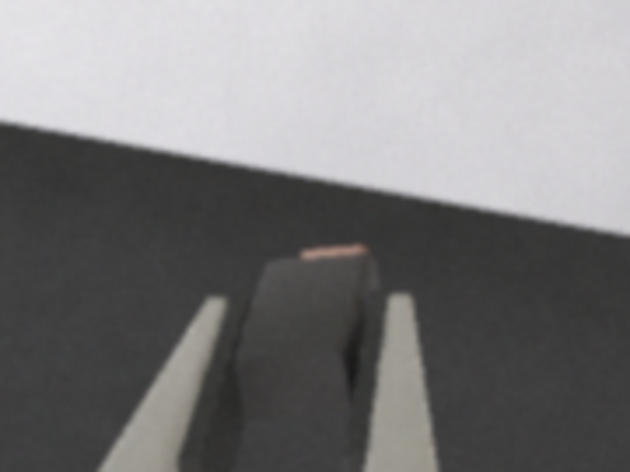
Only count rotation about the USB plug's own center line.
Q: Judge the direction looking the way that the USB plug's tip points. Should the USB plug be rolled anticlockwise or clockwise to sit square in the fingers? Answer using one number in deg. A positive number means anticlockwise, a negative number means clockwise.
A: -5.4
